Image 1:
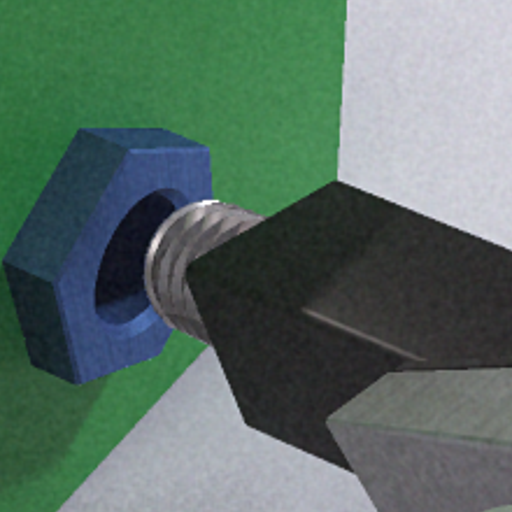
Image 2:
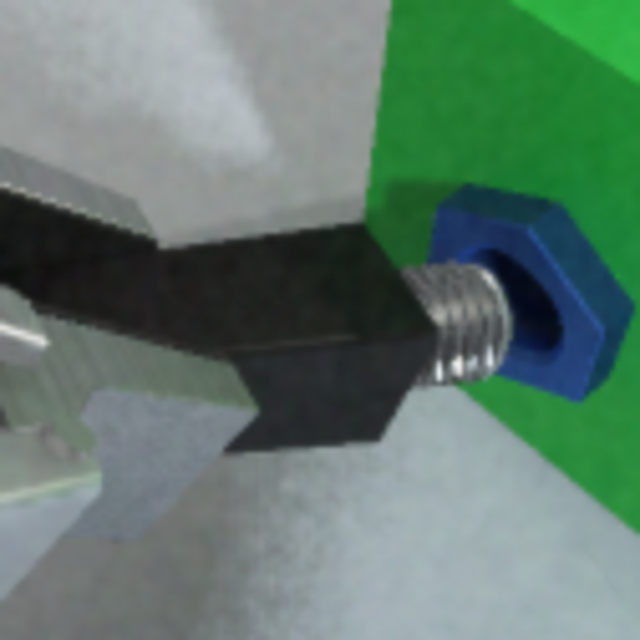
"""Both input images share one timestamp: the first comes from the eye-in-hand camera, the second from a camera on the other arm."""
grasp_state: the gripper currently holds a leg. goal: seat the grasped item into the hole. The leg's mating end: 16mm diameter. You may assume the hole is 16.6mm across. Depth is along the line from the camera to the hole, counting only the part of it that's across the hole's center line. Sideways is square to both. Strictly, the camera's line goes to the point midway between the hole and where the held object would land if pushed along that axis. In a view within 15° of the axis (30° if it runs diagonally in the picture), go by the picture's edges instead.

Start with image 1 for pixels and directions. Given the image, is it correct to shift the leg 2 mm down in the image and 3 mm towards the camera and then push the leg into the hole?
No. That move goes the wrong way. Swing the leg's tail end 29 deg away from the camera, pivoting on its tip. Shift the leg 2 mm down in the image and 3 mm away from the camera. Then guide it straight in.
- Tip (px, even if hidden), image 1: [203, 266]
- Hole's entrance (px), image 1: [147, 264]
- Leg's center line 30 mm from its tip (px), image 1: [378, 340]
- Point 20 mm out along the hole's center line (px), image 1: [297, 330]
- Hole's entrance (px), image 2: [506, 305]
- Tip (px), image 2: [472, 321]
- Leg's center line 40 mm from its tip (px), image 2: [208, 349]
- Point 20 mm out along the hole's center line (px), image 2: [404, 390]
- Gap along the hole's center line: 8 mm
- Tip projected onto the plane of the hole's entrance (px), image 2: [511, 289]
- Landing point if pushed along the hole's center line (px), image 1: [144, 240]

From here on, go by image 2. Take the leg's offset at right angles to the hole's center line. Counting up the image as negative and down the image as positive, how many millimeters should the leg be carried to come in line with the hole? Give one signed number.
+1 mm
